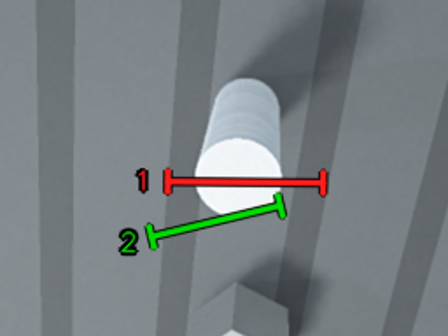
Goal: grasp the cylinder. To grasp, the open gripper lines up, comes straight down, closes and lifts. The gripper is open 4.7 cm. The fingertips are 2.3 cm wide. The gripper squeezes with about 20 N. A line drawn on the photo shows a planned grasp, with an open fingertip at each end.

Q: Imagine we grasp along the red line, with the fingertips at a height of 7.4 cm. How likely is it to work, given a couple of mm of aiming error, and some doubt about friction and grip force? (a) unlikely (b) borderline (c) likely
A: a
